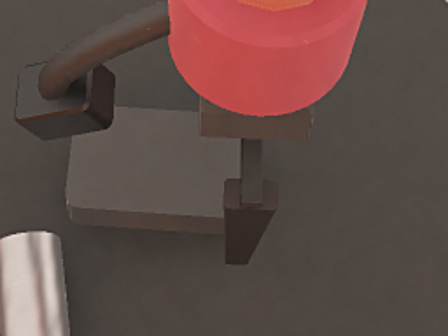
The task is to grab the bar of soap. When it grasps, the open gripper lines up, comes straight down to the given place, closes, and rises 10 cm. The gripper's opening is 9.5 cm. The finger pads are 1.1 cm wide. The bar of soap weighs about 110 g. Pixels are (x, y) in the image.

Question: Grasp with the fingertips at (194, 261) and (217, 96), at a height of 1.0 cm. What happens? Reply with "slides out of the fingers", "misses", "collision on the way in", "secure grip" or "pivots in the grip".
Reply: secure grip
